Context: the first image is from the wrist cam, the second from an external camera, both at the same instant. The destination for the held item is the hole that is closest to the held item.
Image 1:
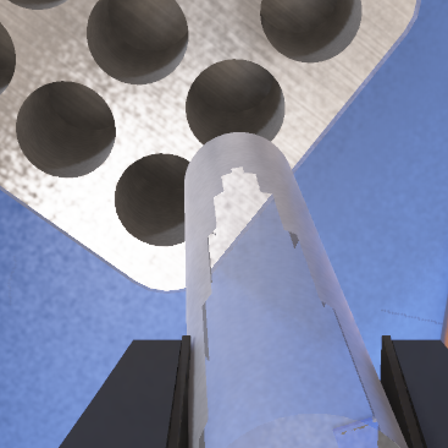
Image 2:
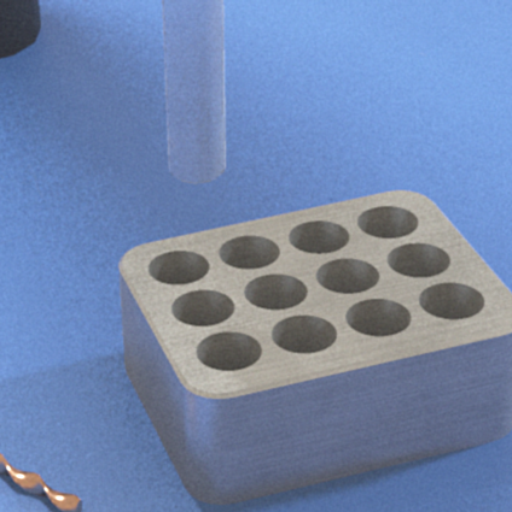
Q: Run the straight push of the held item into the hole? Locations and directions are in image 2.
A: No. Tilt the held item's tail end 3° further from the camera, pivoting on its tip. Then guide it straight in.
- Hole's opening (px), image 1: (235, 108)
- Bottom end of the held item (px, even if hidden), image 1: (238, 184)
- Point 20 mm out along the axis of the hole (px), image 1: (236, 131)
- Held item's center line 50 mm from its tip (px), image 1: (262, 299)
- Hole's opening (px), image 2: (202, 307)
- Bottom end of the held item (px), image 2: (197, 169)
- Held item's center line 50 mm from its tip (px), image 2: (193, 21)
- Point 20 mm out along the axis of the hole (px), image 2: (201, 256)
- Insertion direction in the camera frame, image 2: [0.08, 0.77, 0.63]
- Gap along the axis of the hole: 51.3 mm
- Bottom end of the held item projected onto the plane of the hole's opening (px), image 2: (200, 306)
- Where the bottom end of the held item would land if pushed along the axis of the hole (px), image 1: (234, 113)
